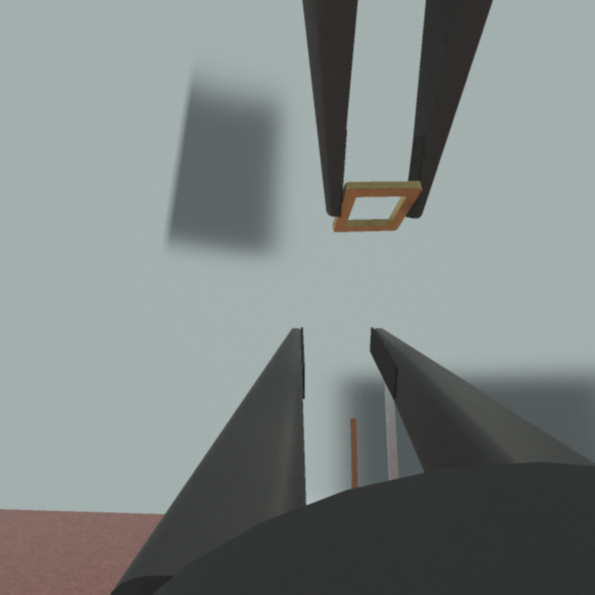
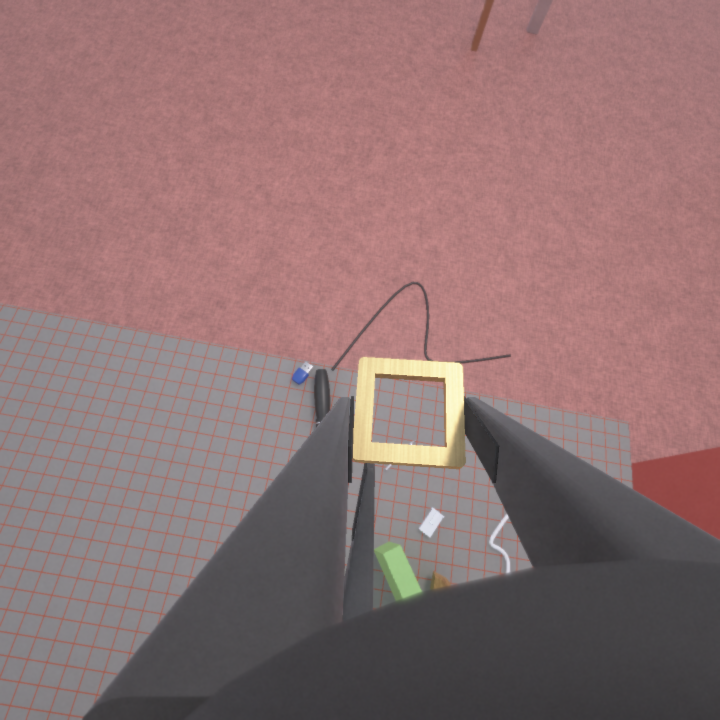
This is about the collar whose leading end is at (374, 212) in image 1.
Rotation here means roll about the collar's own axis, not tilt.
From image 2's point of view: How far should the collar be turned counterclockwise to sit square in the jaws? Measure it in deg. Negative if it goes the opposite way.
4
